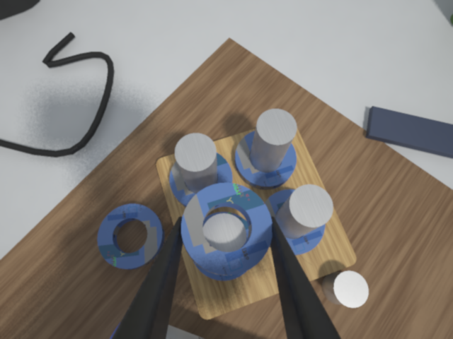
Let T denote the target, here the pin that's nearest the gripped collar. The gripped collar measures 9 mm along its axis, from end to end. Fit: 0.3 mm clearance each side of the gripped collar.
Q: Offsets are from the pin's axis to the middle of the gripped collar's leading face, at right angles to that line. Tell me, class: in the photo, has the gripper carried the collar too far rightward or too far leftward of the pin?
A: It has carried it too far rightward.

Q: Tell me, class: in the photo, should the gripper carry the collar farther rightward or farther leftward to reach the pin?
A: It should carry it farther leftward.

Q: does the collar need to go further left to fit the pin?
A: yes

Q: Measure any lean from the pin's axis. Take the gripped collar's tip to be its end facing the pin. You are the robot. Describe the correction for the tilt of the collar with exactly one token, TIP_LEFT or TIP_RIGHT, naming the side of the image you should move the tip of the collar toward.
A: TIP_RIGHT

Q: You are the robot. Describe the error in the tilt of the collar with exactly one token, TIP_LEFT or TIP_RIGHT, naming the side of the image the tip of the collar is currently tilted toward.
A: TIP_LEFT

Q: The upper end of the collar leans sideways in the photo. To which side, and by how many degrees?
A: Right, 6°

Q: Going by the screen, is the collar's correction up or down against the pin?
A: The correction is down on the screen.
